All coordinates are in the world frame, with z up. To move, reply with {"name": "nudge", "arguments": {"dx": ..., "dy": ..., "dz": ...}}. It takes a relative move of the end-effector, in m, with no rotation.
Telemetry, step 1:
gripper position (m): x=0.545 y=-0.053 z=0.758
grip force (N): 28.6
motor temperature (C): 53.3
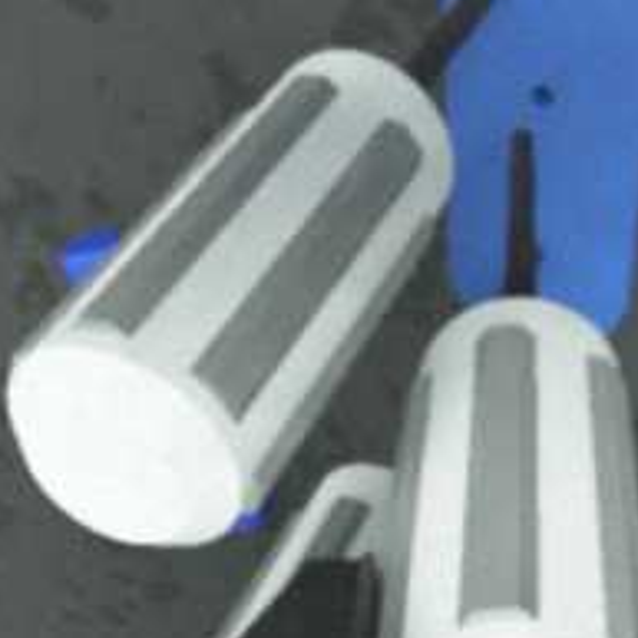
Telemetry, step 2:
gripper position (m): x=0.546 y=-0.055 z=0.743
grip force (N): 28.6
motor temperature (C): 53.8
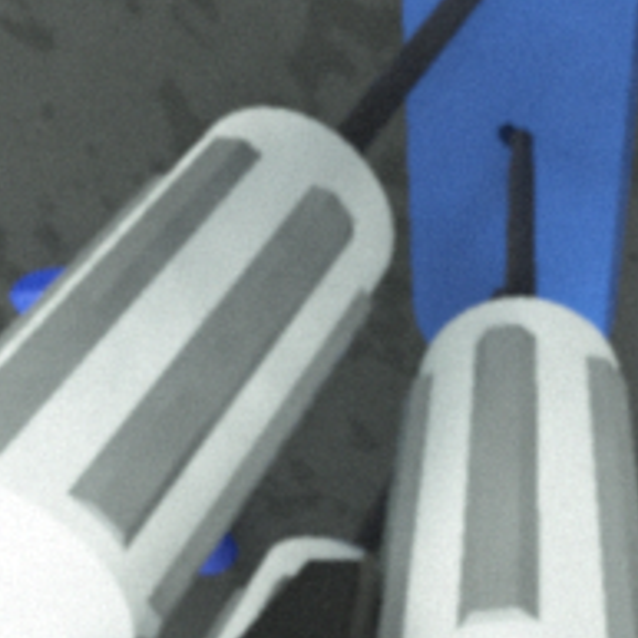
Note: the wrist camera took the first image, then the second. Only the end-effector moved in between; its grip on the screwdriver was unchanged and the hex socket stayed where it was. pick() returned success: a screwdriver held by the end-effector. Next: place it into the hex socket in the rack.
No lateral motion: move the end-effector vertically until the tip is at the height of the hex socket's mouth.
{"name": "nudge", "arguments": {"dx": 0.000, "dy": 0.000, "dz": -0.002}}

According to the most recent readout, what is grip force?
28.6 N
